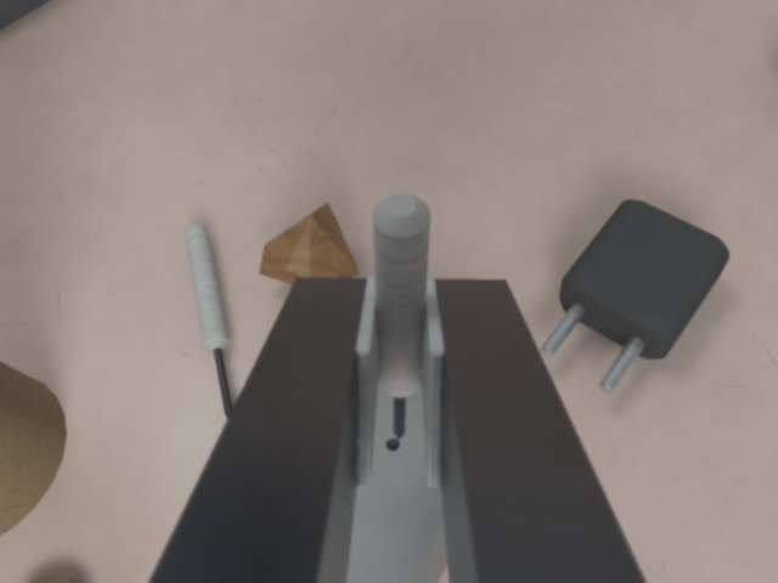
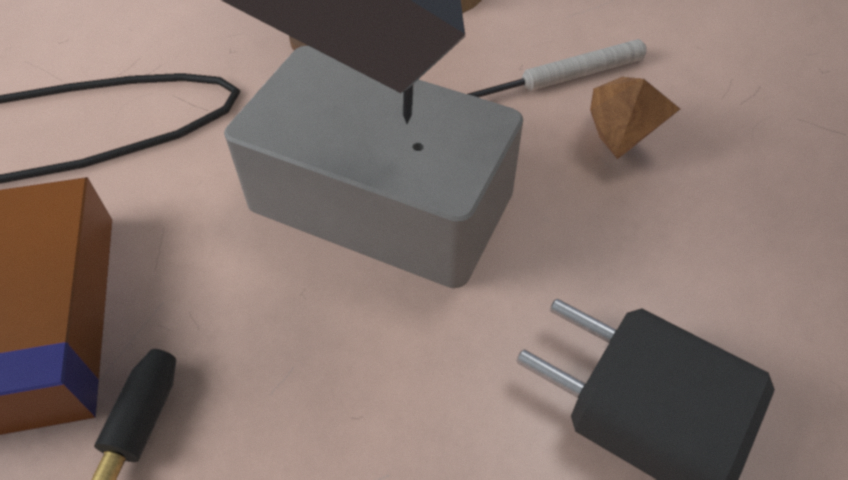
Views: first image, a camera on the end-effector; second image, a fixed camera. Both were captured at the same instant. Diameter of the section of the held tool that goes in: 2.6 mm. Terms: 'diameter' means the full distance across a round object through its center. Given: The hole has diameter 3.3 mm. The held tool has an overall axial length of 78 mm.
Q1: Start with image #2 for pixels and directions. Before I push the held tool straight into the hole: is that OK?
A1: Not yet. Tilt the held tool's top 3.1° to the left and 5.3° further from the camera, pivoting on its tip. Shift the held tool 3.0 mm to the right and 2.7 mm further from the camera. Then push it straight in.
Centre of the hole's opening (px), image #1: (392, 443)
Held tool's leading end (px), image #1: (399, 438)
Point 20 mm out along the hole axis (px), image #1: (383, 411)
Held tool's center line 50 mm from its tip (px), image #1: (400, 317)
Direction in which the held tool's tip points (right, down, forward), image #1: [0.01, 0.57, 0.82]
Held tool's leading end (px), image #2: (406, 123)
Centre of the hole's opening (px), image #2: (418, 146)
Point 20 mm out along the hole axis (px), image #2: (417, 93)
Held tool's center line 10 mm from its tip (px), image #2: (408, 98)
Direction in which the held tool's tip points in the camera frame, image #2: [-0.05, 0.52, 0.85]
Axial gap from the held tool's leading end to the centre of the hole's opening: 11.7 mm
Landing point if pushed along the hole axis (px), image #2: (408, 153)
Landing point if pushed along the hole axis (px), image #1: (403, 456)

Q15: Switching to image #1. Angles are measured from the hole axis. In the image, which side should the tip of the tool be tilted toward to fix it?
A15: Right

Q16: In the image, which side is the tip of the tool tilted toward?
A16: Left
